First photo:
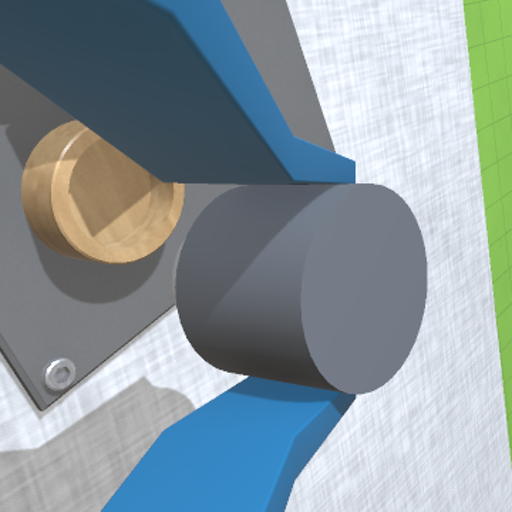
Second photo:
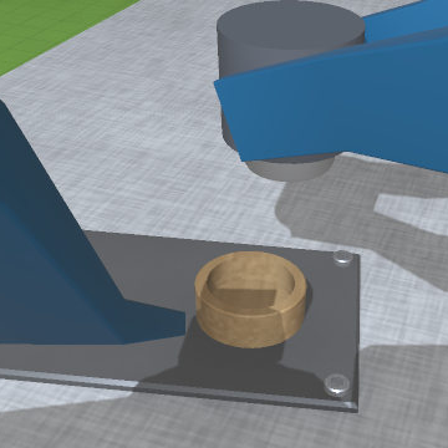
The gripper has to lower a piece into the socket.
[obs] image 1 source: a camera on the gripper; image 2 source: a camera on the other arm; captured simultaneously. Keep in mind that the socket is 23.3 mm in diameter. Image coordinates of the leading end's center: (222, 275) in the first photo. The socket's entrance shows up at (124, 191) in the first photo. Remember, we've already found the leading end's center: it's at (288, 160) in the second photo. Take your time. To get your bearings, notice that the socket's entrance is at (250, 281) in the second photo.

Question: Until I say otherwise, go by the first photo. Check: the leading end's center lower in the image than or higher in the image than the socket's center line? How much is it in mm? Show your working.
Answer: Leading end at (222, 275), socket at (124, 191)
Gap along the axis ≈ 30.0 mm
Pushed straight in, it lands at (119, 260)
Its miss has a component of 69.0 px down in the image
Scale that way ≈ 4.99 px/mm
Offset = 69.0 / 4.99 = 13.8 mm
Answer: Lower, 13.8 mm

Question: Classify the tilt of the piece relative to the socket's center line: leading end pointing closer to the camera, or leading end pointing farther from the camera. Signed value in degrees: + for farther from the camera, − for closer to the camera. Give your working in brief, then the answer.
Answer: If it were straight, the piece would be seen about 42° from end-on
It's seen about 42° from end-on
Its rear end leans 42 - 42 = 0°
Answer: 0

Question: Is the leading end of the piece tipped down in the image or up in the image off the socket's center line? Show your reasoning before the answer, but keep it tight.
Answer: Leading end at (222, 275)
30 mm back along its center line: (355, 286)
If it were straight, that would be at (353, 294)
The difference has a component of 8.3 px up in the image
At about 6.36 px/mm, that's 8.3 / 6.36 = 1.3 mm
Its rear end leans asin(1.3 / 30) = 2° that way, so its leading end points down in the image
Answer: Down
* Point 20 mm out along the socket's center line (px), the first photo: (191, 196)
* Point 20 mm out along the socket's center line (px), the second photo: (252, 215)
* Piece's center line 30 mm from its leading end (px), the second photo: (290, 38)
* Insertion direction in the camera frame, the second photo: [-0.04, 0.78, 0.63]
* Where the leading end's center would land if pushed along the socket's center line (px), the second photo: (283, 259)
